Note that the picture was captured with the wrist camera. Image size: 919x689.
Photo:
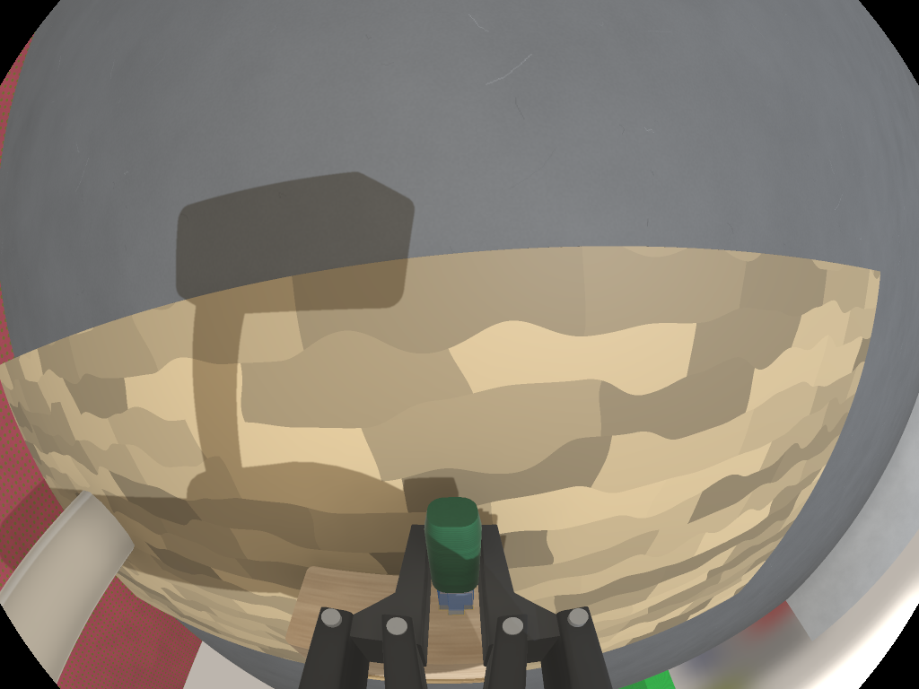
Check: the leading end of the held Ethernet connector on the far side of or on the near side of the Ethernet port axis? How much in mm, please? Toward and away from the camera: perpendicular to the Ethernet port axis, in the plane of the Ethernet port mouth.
near side, 1.8 mm
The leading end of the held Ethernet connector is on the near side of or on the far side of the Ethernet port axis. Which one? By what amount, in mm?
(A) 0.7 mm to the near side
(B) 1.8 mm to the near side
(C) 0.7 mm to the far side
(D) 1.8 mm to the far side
B
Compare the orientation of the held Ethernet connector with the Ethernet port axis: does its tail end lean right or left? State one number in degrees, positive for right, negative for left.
-1
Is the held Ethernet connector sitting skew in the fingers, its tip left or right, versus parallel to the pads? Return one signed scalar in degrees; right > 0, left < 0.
1
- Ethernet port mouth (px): (455, 601)
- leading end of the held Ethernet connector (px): (456, 597)
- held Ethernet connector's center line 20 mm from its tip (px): (454, 570)
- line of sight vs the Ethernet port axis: 26 degrees
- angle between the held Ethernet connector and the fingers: 90 degrees
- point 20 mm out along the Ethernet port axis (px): (455, 576)
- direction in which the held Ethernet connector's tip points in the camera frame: [0.01, 0.95, 0.33]
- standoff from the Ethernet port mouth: 7.1 mm
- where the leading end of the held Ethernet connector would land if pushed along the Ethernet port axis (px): (456, 605)
